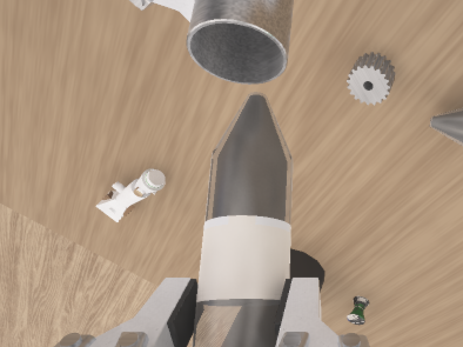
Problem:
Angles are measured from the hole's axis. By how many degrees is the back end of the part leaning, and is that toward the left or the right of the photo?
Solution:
3°, toward the right.
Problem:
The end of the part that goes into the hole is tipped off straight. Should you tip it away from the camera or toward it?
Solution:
away
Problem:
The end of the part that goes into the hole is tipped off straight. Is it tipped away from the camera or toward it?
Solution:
toward
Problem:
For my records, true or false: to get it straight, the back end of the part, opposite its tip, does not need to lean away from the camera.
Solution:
True
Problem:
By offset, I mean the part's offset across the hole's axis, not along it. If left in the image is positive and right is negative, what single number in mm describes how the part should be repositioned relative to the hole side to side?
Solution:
+8 mm
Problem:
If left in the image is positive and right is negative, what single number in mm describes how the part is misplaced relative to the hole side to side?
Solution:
-8 mm
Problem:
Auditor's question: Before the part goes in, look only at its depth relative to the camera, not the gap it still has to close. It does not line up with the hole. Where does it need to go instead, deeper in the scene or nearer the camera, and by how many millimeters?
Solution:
Nearer the camera, 19 mm
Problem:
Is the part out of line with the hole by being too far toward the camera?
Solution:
No
